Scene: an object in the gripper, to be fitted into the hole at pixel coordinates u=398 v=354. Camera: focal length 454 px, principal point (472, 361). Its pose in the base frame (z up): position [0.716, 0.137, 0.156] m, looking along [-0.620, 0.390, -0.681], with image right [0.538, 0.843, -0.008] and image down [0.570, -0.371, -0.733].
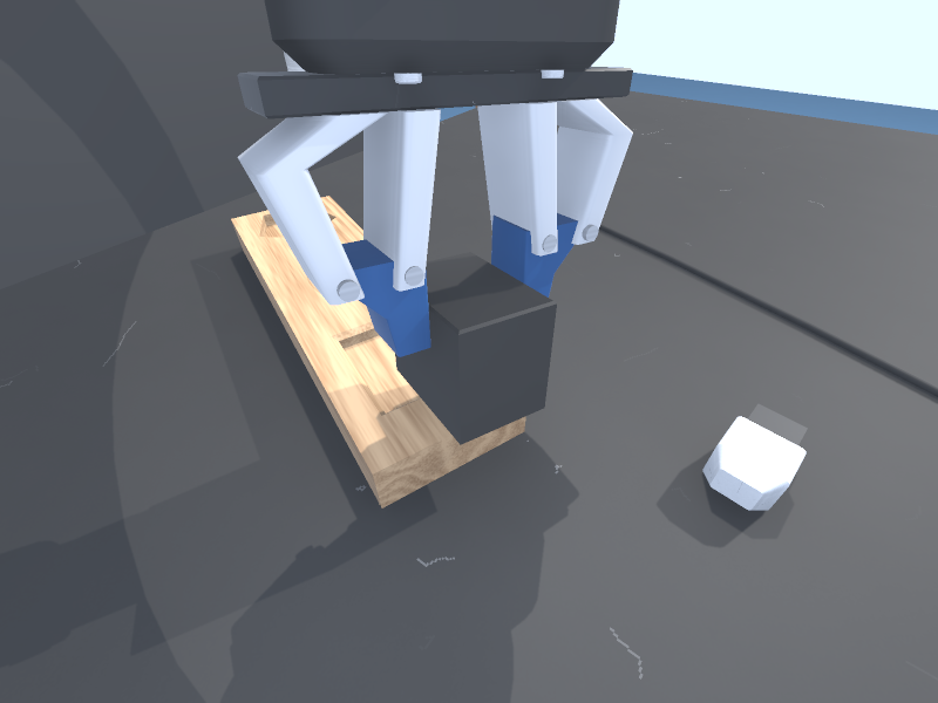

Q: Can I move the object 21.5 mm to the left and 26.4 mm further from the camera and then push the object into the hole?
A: Not yet. Tilt the object's tail end 8° nearer to the camera, pivoting on its bottom. Then make that move, and guide it straight in.
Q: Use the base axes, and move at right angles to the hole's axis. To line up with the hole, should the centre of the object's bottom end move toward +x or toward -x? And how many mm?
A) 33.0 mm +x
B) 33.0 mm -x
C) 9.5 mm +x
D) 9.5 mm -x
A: B
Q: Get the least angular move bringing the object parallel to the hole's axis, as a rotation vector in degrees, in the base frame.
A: [5, 7, 0]
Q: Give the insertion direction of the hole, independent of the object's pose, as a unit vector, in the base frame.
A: [0.00, 0.00, -1.00]
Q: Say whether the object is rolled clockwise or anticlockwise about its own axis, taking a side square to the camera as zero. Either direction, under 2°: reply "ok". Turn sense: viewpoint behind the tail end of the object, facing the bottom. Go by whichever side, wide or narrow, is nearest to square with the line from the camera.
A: anticlockwise
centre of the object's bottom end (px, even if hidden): (466, 389)
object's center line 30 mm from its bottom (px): (466, 304)
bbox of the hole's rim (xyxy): [337, 310, 466, 409]
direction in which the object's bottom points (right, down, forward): [0.00, 0.82, 0.57]
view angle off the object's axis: 52°
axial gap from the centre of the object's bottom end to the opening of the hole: 5.8 mm
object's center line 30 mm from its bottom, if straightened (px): (464, 313)
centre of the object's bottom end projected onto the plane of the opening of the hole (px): (466, 401)
